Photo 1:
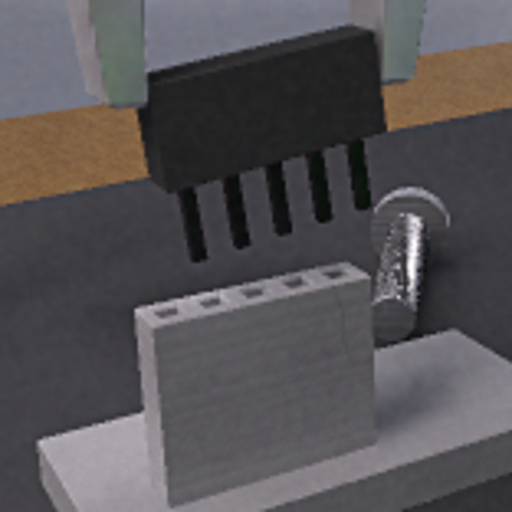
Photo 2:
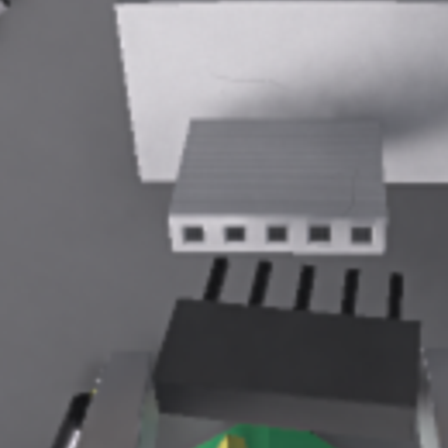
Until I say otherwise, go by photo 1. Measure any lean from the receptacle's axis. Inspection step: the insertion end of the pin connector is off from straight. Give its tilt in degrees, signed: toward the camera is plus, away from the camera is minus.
-3°

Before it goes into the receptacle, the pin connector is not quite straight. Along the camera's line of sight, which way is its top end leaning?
Toward the camera

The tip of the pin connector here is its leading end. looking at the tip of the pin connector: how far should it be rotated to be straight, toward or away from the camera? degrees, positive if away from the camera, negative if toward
-3°

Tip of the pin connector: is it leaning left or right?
Right.

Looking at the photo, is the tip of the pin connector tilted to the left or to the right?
To the right.

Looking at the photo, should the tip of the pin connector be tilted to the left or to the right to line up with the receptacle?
To the left.

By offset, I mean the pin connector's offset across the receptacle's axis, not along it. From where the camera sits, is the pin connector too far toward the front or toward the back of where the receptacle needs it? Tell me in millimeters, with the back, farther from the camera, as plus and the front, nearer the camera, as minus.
+2.5 mm

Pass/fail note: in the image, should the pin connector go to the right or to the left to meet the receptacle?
To the left

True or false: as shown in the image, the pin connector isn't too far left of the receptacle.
True
